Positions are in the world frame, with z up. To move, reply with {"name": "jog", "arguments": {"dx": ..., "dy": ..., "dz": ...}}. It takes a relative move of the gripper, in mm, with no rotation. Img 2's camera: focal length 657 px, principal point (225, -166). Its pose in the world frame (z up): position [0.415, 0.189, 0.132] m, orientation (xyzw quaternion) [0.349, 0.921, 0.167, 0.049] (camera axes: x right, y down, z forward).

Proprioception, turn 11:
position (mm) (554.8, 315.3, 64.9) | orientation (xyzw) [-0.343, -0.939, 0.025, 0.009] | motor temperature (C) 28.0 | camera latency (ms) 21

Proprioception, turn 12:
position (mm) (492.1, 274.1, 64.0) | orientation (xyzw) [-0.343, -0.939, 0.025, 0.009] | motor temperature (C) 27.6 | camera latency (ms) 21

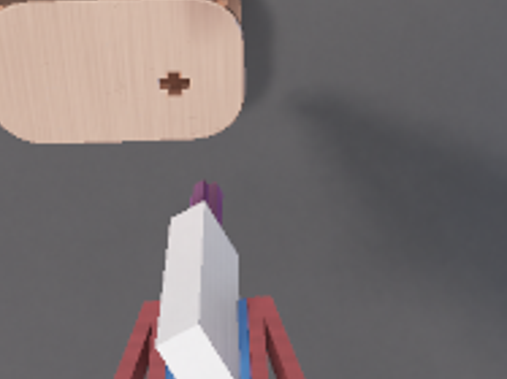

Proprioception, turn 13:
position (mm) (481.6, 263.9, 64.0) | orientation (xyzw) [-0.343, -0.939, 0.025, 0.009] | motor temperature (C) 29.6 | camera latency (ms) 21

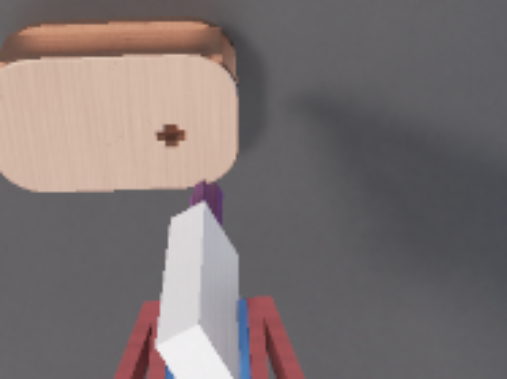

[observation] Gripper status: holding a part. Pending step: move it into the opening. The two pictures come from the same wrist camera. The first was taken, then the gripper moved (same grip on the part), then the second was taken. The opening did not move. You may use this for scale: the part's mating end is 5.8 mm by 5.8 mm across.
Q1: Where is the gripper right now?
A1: (481.6, 263.9, 64.0)
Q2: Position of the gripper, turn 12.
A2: (492.1, 274.1, 64.0)
